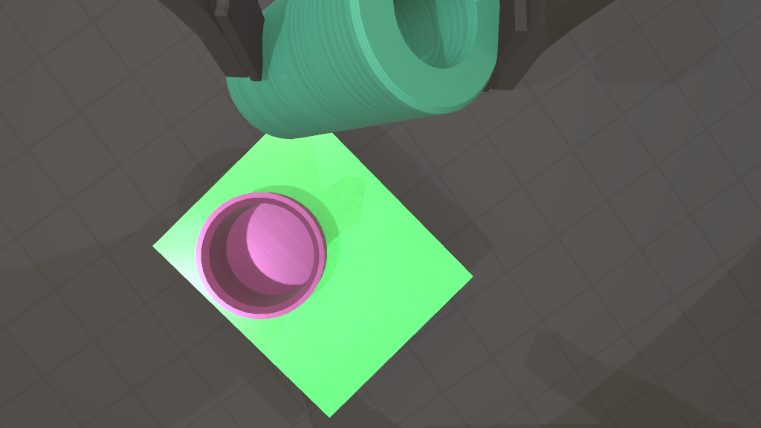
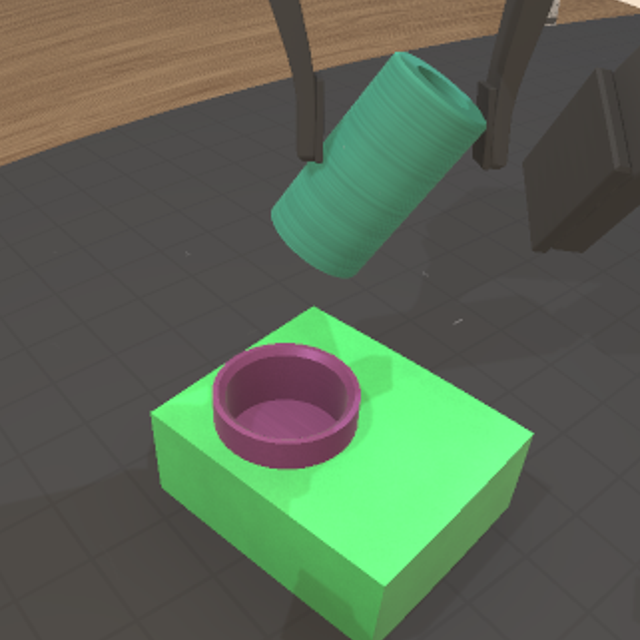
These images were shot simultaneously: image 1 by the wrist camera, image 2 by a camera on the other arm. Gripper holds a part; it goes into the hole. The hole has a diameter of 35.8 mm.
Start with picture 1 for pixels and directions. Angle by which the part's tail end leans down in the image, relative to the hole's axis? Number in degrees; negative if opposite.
2
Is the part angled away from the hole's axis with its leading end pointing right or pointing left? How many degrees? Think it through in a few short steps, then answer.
Leading end at x=285, y=79
50 mm back along its center line: x=383, y=35
If it were straight, that would be at x=236, y=7
The difference has a component of 141.7 px right
At about 5.19 px/mm, that's 141.7 / 5.19 = 27.3 mm
Its tail end leans asin(27.3 / 50) = 33° that way, so its leading end points left
=> Left, 33°
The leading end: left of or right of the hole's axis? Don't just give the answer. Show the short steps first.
Leading end at x=285, y=79, hole at x=260, y=256
Gap along the axis ≈ 17.1 mm
Pushed straight in, it lands at x=295, y=92
Its miss has a component of 36.3 px right
Scale that way ≈ 2.99 px/mm
Offset = 36.3 / 2.99 = 12.1 mm
=> Right
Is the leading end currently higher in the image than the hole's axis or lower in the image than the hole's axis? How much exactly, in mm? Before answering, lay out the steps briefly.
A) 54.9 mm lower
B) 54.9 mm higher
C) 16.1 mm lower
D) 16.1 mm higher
Leading end at x=285, y=79, hole at x=260, y=256
Gap along the axis ≈ 17.1 mm
Pushed straight in, it lands at x=295, y=92
Its miss has a component of 163.6 px up in the image
Scale that way ≈ 2.98 px/mm
Offset = 163.6 / 2.98 = 54.9 mm
=> B
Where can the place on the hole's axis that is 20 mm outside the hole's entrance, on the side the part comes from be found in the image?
x=244, y=265
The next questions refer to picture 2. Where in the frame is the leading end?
x=315, y=239
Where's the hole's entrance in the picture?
x=286, y=389
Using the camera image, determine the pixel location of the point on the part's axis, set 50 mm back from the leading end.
x=409, y=126
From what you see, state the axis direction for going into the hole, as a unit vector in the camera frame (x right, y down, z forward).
[0.03, 0.69, 0.72]
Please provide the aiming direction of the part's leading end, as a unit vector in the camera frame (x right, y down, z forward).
[-0.52, 0.56, 0.65]
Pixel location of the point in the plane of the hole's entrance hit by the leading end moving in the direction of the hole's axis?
x=314, y=281
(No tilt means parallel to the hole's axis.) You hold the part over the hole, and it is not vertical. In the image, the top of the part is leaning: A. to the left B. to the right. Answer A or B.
B
